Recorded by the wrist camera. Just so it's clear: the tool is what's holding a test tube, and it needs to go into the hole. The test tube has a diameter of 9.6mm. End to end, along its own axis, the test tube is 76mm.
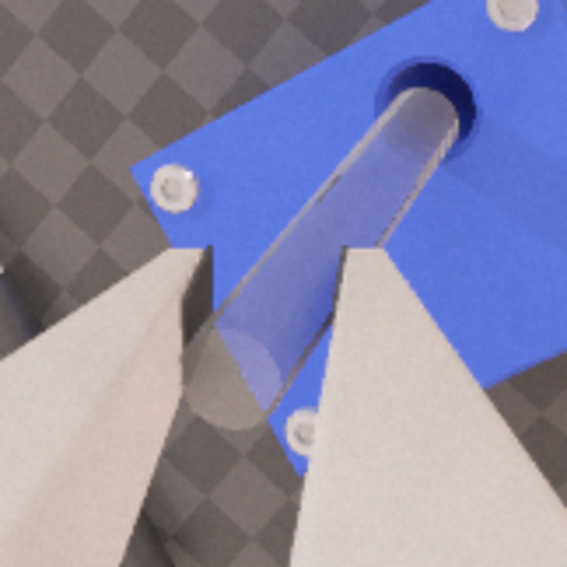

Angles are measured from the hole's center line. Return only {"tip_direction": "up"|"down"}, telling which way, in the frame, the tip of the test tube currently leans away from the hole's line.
{"tip_direction": "up"}
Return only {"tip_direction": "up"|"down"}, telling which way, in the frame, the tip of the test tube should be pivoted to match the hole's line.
{"tip_direction": "down"}
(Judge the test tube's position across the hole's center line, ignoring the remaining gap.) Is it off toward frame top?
No
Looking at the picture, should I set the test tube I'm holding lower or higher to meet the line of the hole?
higher
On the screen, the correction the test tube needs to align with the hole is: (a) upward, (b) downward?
(a) upward
